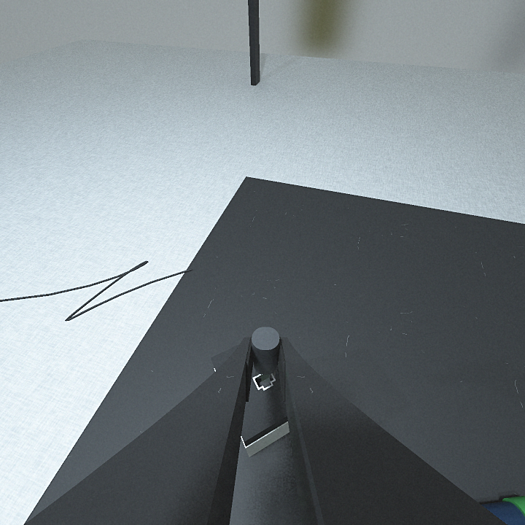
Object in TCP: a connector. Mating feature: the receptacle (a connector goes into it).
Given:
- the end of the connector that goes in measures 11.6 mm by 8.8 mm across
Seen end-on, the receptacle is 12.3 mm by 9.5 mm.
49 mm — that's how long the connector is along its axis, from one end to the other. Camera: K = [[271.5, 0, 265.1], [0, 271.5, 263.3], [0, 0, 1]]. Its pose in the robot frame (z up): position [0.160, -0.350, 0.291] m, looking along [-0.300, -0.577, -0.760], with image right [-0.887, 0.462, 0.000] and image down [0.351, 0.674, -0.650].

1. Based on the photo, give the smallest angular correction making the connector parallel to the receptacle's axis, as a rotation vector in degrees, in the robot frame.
[0, 0, 0]

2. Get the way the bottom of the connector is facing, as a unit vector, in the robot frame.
[0.00, 0.00, -1.00]

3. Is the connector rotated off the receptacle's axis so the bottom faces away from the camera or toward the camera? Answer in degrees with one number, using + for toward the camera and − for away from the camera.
0

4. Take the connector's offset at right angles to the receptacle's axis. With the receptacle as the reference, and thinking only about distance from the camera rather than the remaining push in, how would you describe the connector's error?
Closer to the camera than the target

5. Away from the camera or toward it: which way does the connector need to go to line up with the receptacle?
away

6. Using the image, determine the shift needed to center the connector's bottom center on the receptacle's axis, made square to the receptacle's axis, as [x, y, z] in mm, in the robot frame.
[-2.8, -7.6, 0.0]

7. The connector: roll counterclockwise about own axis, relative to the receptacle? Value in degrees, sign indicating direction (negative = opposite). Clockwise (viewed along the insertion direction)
-28

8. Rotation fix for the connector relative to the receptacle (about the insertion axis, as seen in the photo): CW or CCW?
CCW

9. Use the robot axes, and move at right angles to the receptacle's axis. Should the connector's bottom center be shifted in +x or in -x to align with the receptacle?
-x

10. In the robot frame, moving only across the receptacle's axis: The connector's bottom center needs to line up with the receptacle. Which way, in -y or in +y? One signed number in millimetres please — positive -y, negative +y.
+7.6

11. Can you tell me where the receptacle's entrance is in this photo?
(264, 379)

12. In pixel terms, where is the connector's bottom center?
(265, 373)

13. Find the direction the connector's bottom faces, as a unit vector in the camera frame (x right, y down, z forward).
[0.00, 0.65, 0.76]

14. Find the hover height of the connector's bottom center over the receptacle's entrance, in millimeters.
36.7 mm

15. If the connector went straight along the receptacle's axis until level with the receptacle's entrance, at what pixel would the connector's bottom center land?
(265, 390)

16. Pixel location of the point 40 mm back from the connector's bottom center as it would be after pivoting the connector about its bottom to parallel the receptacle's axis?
(265, 345)
